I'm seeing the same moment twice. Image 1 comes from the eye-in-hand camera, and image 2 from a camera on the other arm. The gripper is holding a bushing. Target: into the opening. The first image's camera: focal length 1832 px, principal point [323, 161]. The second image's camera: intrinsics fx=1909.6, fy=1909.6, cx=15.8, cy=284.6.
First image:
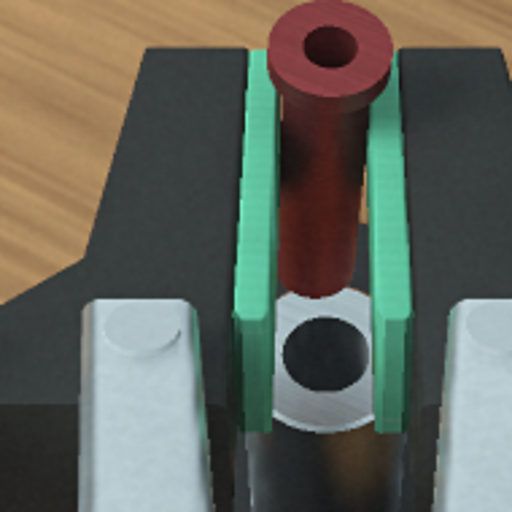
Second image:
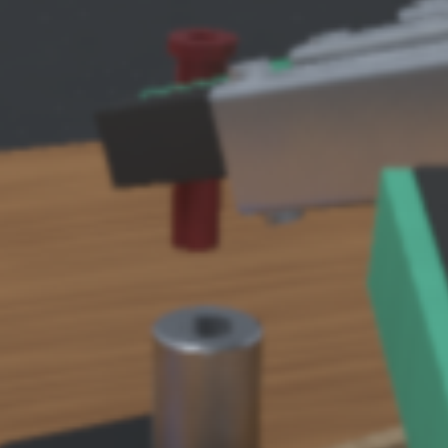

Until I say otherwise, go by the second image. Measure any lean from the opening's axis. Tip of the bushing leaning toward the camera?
Yes

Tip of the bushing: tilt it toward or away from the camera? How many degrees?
Away, 2°

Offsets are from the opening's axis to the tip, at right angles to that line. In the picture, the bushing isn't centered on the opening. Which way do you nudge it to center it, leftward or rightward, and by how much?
Rightward, 2 mm

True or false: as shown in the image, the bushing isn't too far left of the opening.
False

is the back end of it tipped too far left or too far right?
right
